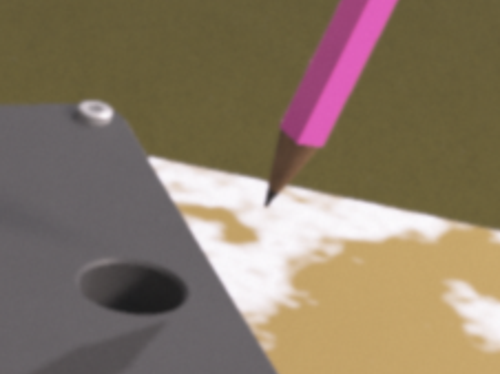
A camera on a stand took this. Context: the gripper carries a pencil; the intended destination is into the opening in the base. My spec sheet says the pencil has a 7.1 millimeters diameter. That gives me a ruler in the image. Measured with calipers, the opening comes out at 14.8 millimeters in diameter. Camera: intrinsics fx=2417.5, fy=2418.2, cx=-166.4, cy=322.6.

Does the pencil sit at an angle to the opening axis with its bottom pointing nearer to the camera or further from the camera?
Further

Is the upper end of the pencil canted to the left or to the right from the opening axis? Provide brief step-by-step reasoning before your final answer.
Bottom at (265,205)
30 mm back along its center line: (353,30)
If it were straight, that would be at (304,2)
The difference has a component of 52.3 px to the right
At about 7.87 px/mm, that's 52.3 / 7.87 = 6.6 mm
Its upper end leans asin(6.6 / 30) = 13° that way, so its bottom points to the left
=> Right
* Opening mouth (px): (131,286)
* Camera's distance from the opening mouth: 34.0 cm
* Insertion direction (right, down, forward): [-0.08, 0.86, 0.51]
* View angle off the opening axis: 61°
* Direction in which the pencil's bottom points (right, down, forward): [-0.26, 0.72, 0.64]
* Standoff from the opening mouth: 14.9 mm
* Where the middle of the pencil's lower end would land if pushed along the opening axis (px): (247,300)
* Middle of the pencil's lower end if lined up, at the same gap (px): (147,191)
